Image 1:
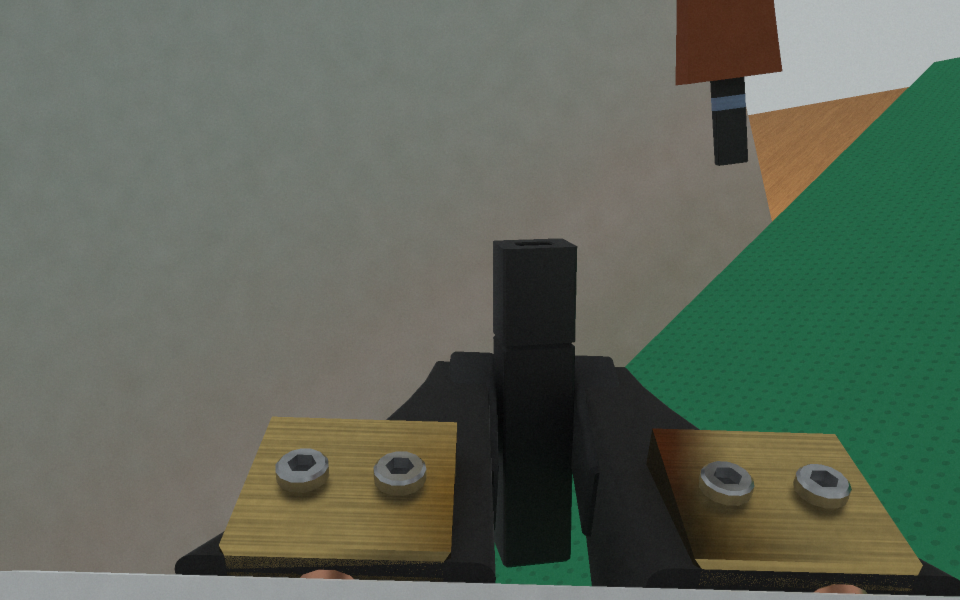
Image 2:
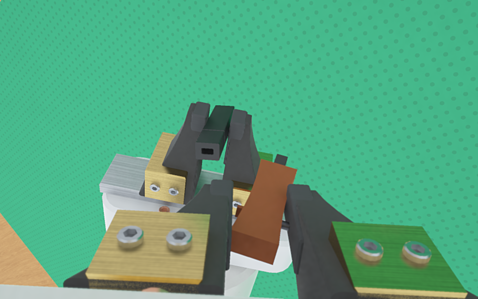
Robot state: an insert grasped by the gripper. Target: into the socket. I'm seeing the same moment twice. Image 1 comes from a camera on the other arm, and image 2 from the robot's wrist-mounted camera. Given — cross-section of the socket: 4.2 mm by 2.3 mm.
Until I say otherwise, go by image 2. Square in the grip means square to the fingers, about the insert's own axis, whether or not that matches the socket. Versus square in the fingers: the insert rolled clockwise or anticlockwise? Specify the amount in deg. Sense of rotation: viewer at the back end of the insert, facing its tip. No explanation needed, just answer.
7° clockwise

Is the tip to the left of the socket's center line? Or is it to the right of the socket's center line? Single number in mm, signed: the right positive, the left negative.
+24.7

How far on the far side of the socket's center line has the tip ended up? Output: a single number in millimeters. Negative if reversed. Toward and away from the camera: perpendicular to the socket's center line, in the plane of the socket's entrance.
-9.4

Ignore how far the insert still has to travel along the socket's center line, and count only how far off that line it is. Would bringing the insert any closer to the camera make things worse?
Yes

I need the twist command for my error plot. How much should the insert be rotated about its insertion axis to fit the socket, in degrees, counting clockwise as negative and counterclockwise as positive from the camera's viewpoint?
10°

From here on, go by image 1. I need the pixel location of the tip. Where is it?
(731, 163)

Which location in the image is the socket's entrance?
(534, 243)

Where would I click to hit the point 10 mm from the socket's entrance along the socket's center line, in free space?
(534, 155)

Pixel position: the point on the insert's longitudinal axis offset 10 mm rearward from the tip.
(727, 80)

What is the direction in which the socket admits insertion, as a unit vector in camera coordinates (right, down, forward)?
[0.01, 0.97, 0.22]

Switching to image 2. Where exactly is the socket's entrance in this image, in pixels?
(207, 151)

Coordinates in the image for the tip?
(281, 157)

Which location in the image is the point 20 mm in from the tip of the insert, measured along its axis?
(271, 189)

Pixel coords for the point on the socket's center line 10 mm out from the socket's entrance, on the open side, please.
(201, 165)

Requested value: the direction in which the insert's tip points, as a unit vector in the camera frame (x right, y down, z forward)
[0.25, -0.42, 0.87]

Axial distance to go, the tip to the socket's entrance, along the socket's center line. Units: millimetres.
8.5 mm

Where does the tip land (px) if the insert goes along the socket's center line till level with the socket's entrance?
(282, 146)

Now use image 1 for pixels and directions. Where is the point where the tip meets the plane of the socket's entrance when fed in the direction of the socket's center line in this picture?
(726, 231)
